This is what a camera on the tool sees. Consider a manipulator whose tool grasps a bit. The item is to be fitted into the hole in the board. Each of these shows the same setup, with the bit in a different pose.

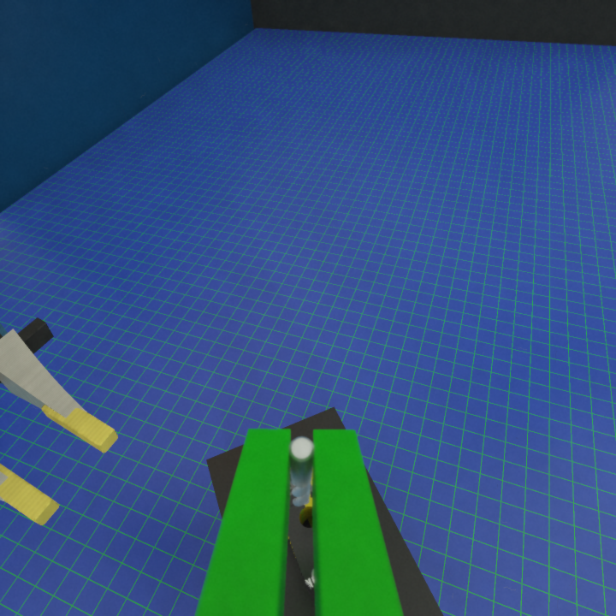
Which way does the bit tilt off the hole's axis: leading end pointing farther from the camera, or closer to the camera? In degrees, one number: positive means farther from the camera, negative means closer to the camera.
8
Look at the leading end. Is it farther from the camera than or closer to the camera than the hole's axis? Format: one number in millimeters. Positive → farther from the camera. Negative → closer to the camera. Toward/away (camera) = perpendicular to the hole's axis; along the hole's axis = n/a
0.4
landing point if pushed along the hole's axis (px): [304, 517]
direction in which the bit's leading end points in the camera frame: [-0.02, 0.57, 0.82]

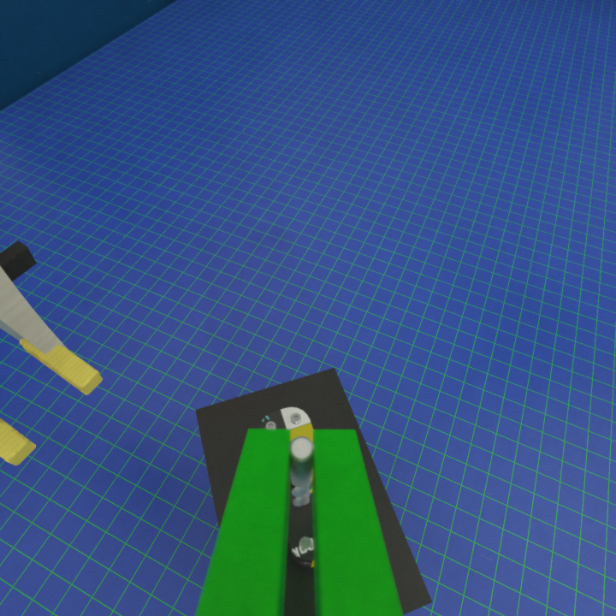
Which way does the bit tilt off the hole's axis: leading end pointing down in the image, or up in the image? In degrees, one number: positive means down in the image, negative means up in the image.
0
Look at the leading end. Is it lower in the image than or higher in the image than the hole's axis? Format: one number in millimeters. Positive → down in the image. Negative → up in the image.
5.7
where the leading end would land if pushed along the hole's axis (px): [300, 501]
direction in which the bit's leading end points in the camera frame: [-0.02, 0.57, 0.82]

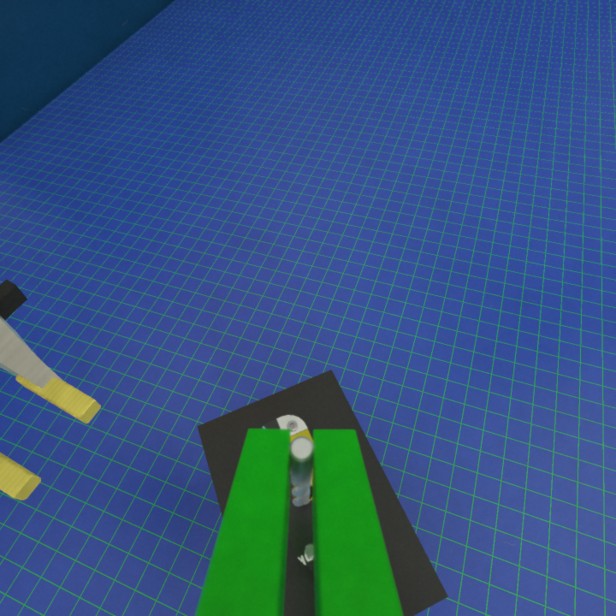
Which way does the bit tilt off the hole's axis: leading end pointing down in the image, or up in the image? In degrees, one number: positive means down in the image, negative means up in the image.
0
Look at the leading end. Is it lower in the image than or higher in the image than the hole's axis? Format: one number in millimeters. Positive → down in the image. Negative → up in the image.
3.6
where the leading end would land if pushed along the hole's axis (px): [301, 502]
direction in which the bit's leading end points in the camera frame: [-0.02, 0.57, 0.82]
